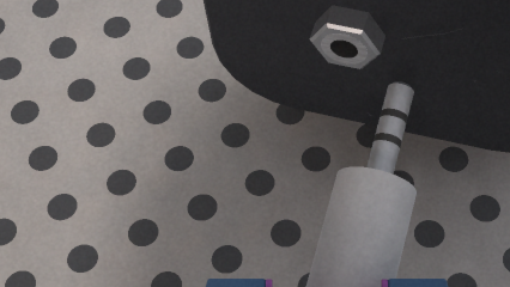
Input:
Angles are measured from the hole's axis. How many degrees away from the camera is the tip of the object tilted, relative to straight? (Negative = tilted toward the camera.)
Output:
-8.4°

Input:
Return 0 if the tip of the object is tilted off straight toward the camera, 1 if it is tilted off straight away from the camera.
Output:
0

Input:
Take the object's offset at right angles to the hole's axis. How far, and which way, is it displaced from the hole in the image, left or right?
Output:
8.6 mm right

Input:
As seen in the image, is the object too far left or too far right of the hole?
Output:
Too far right

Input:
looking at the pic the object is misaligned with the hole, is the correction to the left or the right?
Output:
to the left
